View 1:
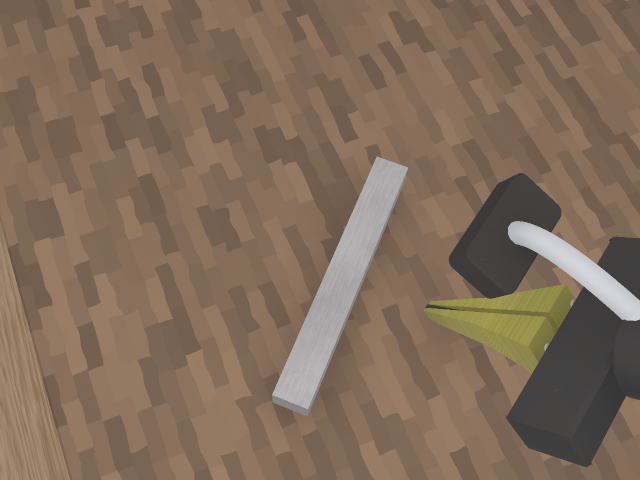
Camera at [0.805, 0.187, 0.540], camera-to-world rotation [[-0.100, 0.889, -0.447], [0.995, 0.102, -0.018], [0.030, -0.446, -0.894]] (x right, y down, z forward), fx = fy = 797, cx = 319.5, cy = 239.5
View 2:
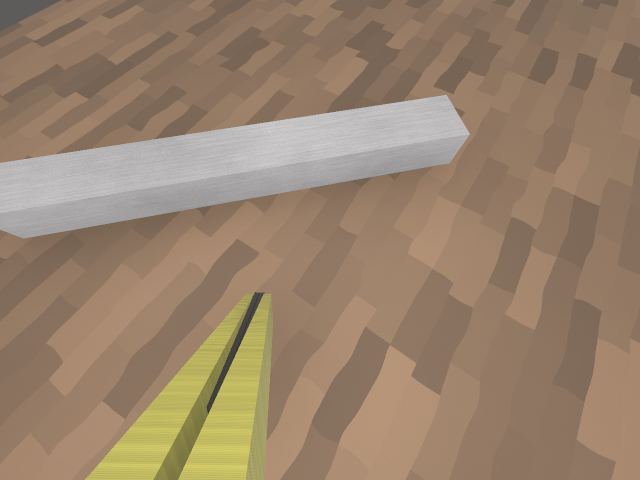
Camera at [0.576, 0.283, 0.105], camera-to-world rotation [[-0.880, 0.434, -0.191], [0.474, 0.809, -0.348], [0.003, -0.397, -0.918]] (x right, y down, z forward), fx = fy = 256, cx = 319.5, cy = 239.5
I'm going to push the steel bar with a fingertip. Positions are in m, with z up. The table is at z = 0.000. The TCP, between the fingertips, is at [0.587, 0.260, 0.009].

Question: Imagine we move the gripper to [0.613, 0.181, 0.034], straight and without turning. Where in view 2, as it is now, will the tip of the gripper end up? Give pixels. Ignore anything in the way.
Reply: [95, 132]

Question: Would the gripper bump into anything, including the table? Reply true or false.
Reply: false

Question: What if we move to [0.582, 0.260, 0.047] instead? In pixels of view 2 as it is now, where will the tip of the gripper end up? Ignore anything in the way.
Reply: [246, 267]

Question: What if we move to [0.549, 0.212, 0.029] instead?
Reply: [292, 139]

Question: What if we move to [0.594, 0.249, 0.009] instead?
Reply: [232, 287]
